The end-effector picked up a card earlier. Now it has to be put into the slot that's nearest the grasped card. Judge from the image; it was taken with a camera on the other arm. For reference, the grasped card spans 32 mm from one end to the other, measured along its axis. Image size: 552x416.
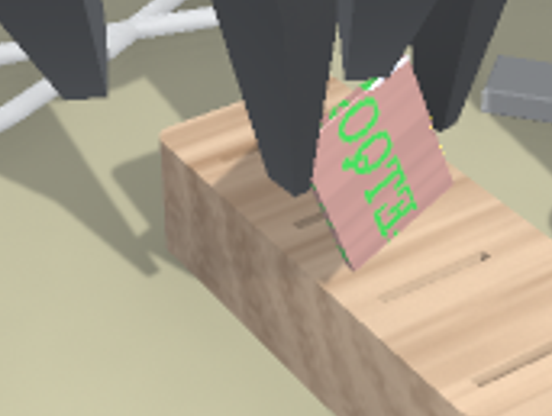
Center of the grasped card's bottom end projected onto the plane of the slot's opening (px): (397, 290)
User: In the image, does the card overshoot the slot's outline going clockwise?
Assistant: No.
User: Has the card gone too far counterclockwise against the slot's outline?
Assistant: Yes
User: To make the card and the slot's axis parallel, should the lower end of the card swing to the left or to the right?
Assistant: Left
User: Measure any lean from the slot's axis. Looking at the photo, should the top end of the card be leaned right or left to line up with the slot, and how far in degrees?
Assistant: Right, 17°
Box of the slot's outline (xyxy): [375, 250, 491, 303]
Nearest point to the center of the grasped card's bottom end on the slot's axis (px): (438, 212)
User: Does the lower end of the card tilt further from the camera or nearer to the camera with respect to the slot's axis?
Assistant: Further
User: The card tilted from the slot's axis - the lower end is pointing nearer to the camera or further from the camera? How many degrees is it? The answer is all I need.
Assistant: Further, 14 degrees
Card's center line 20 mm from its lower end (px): (369, 149)
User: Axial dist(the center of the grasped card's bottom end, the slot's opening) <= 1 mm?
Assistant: No
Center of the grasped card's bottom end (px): (401, 226)
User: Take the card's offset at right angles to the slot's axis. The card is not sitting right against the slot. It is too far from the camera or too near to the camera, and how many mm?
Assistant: Too near to the camera, by 5 mm.
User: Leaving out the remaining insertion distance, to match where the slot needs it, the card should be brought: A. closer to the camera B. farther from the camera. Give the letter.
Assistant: B
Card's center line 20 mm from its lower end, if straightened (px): (406, 129)
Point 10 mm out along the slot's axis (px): (437, 232)
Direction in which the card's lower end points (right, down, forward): [0.33, 0.59, 0.73]
